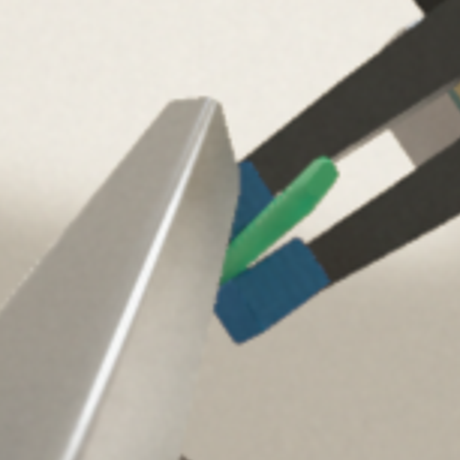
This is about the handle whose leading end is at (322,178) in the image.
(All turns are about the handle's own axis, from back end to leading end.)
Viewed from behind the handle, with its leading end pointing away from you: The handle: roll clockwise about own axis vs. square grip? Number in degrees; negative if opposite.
17
